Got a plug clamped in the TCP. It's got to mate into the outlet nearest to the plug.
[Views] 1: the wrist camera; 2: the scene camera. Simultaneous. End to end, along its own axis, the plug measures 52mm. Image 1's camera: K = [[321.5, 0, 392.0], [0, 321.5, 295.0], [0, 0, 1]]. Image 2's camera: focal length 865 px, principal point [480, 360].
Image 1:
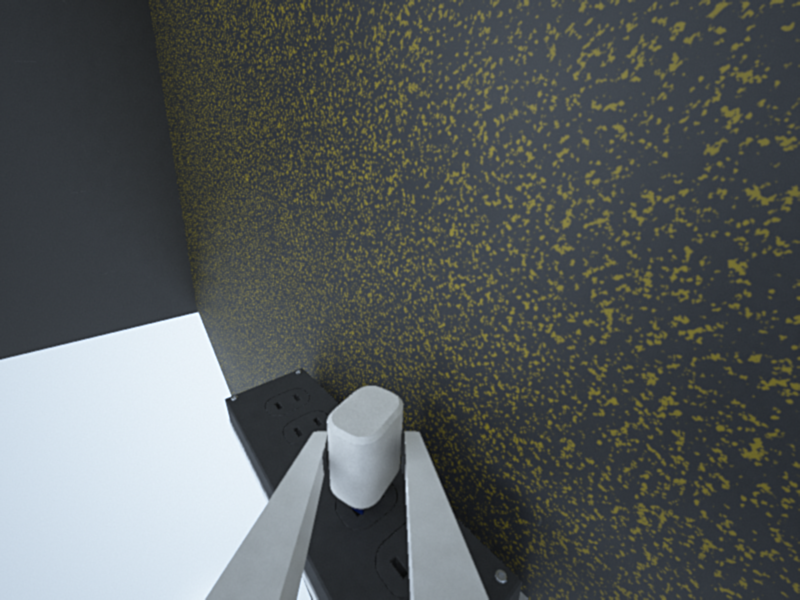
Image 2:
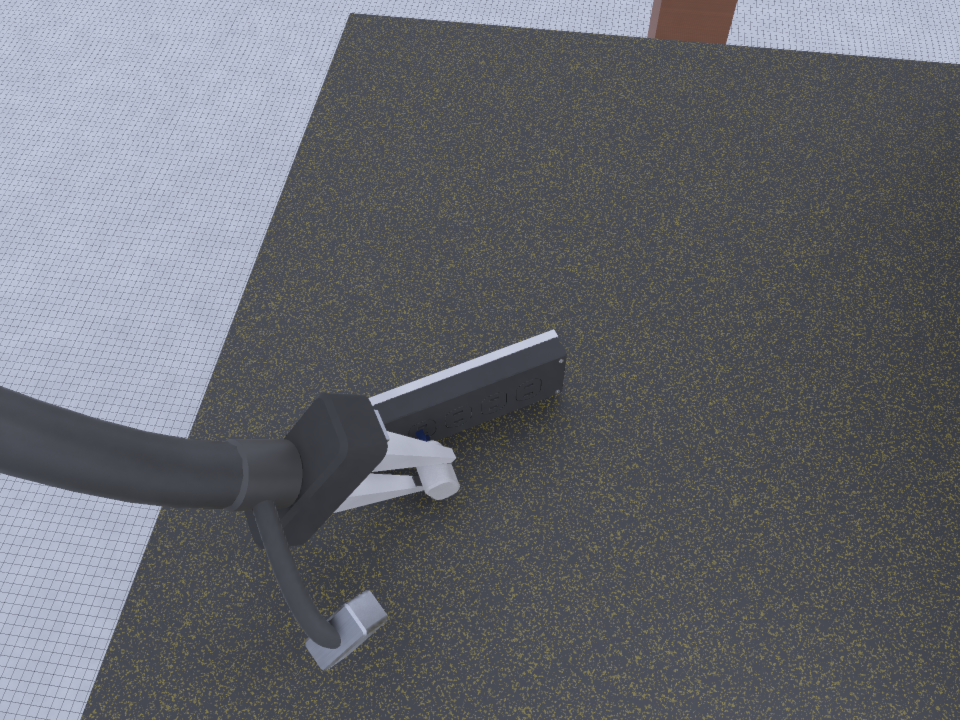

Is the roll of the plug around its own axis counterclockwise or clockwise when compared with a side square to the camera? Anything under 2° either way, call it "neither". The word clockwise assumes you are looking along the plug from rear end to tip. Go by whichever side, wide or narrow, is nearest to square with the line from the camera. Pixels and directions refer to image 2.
Counterclockwise

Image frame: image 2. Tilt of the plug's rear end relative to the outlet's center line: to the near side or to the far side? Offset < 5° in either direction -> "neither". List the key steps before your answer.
If it were straight, the plug would be seen about 62° from end-on
It's seen about 63° from end-on
Its rear end leans 63 - 62 = 1° to the far side, so its tip points to the near side
Answer: neither

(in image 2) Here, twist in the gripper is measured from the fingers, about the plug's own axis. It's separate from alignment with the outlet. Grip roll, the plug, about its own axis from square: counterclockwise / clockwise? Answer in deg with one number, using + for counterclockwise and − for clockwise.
-31

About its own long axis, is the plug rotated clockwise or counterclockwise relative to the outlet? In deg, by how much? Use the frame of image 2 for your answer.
19° counterclockwise

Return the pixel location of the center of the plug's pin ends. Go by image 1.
[366, 499]

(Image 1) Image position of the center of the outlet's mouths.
[366, 499]

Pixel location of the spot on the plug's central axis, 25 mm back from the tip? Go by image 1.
[366, 458]

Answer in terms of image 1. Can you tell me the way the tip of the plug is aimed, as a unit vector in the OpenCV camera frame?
[-0.03, 0.93, 0.38]

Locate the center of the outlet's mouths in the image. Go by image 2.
[422, 430]

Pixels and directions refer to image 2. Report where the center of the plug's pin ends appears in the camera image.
[422, 433]

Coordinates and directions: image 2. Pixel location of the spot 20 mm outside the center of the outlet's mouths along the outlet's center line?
[431, 451]

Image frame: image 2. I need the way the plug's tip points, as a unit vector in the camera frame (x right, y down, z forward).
[-0.34, -0.80, 0.50]

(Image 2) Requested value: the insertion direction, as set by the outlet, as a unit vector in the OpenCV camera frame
[-0.40, -0.76, 0.51]

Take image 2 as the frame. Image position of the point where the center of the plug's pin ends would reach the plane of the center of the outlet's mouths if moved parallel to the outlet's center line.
[420, 430]

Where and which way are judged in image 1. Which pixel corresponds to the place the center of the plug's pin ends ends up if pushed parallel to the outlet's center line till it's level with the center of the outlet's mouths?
[366, 502]

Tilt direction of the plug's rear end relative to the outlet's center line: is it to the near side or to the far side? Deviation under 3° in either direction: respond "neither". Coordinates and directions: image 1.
neither

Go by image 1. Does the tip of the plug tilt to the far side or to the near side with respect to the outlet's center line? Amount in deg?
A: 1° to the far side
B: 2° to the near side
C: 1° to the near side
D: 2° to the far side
D
